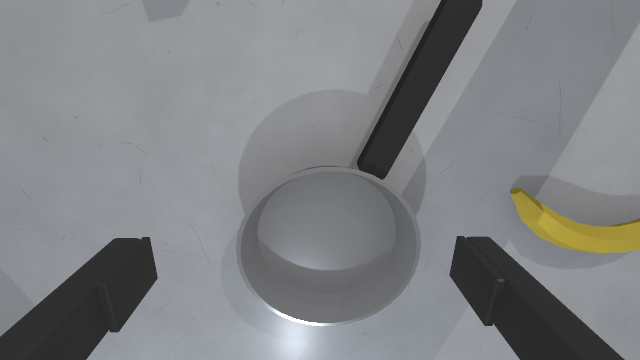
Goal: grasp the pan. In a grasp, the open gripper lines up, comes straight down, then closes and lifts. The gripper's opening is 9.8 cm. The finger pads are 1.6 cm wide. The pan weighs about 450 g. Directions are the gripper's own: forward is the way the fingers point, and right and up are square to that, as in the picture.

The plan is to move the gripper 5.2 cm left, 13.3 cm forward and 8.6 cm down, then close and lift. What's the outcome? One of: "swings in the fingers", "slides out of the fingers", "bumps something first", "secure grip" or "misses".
swings in the fingers

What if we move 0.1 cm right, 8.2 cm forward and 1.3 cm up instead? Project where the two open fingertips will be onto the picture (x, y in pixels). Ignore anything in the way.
(221, 153) and (393, 154)

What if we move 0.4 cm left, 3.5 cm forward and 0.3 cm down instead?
(184, 216) and (406, 216)

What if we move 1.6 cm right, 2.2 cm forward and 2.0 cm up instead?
(217, 177) and (474, 178)

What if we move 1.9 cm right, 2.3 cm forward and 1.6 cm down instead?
(233, 258) and (463, 257)

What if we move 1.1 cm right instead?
(190, 257) and (484, 255)

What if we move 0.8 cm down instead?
(158, 277) and (448, 274)

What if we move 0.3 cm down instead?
(156, 265) and (451, 262)

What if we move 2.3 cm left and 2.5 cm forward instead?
(126, 221) and (371, 221)
